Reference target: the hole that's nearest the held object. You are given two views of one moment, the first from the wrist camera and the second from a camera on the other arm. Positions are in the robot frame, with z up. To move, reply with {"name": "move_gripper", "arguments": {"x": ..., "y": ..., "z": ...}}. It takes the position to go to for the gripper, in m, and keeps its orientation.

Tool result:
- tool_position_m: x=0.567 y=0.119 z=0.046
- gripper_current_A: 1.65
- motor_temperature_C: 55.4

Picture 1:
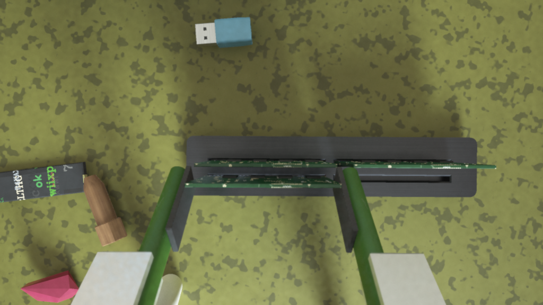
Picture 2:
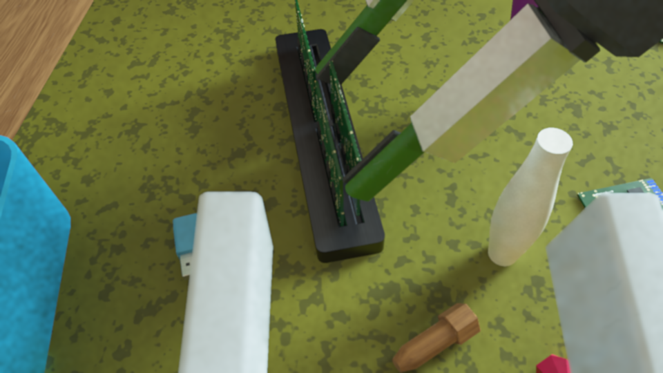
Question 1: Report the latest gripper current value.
1.65 A
